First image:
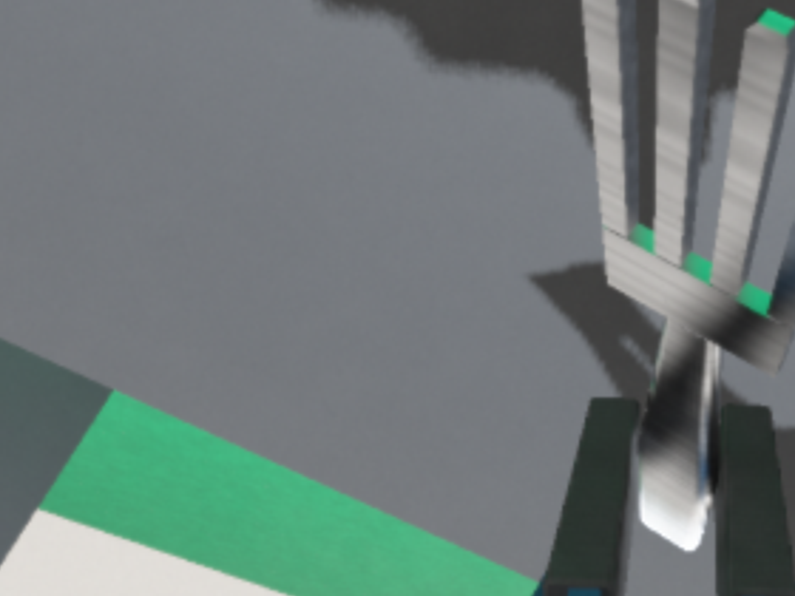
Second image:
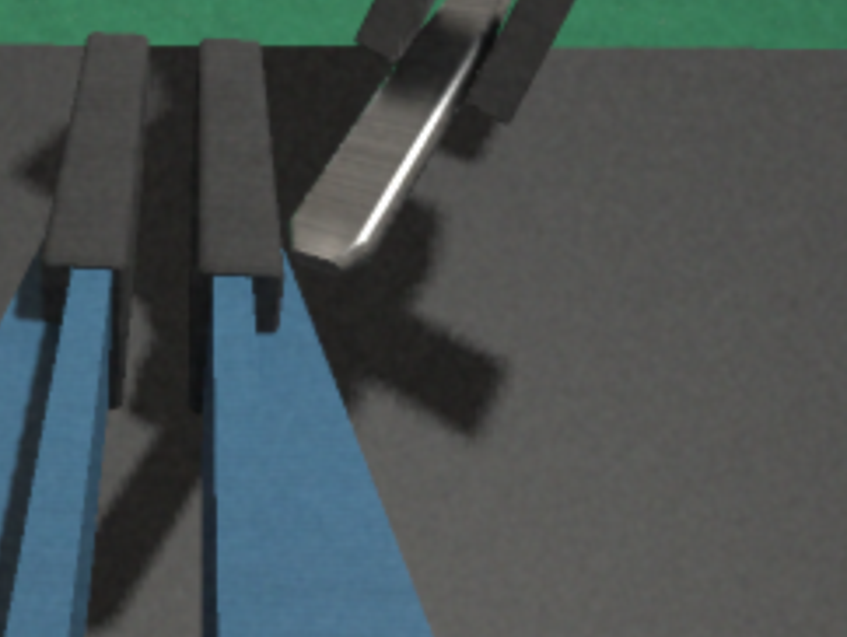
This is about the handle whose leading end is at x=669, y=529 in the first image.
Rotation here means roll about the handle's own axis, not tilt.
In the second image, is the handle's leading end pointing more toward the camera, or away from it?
toward
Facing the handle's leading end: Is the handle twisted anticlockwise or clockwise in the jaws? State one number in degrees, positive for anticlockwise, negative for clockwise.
+29
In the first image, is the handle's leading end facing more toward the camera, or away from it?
away
